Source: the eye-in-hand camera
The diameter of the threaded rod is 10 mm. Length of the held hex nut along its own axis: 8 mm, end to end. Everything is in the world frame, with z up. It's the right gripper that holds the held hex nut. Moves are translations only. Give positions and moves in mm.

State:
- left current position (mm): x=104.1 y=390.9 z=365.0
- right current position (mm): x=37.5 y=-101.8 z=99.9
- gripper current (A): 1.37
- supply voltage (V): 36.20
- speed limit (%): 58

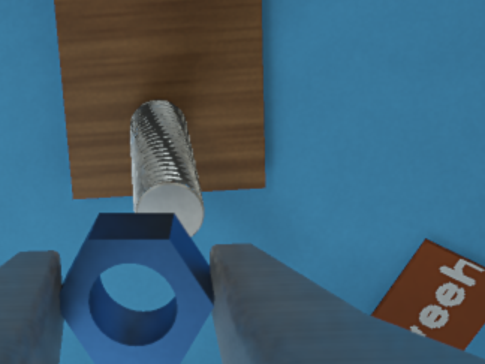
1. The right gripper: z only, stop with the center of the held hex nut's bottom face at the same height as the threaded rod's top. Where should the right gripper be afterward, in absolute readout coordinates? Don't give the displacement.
x=37.5 y=-101.8 z=86.4
